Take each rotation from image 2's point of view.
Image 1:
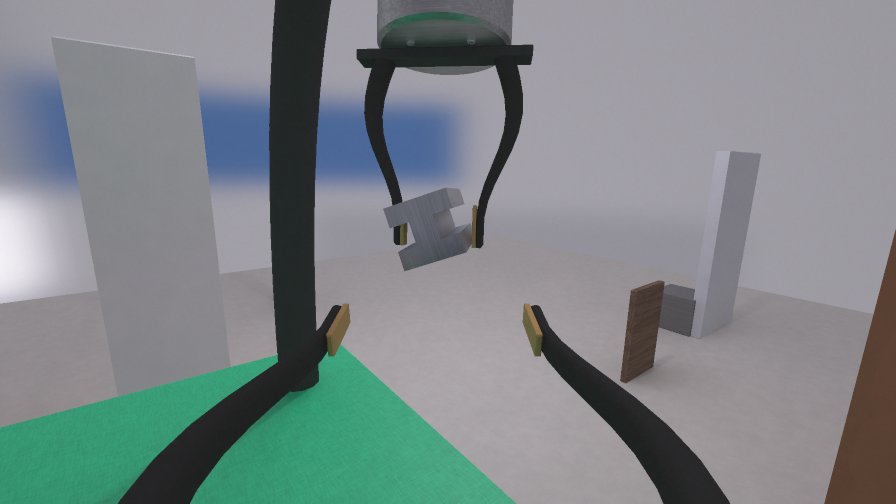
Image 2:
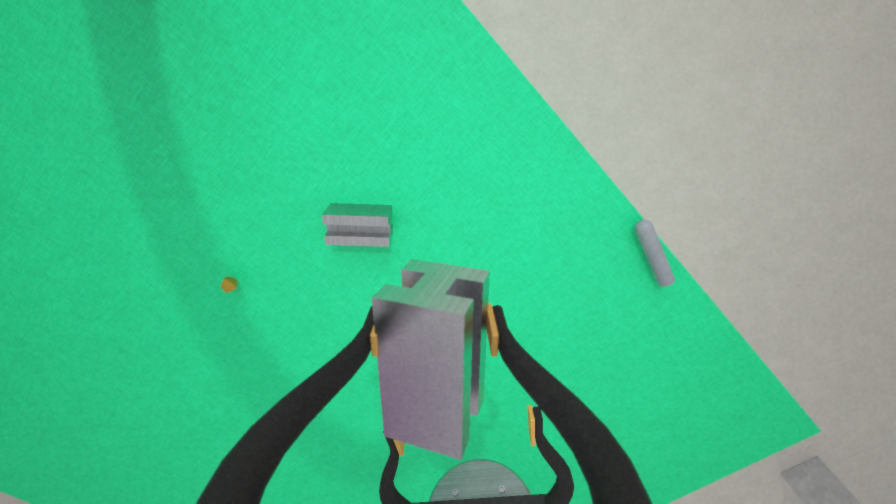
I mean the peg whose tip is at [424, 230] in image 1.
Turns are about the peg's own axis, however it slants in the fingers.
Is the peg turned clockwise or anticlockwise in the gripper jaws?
Clockwise
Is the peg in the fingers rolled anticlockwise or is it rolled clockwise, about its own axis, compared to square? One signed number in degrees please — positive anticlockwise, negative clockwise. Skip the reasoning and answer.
-20
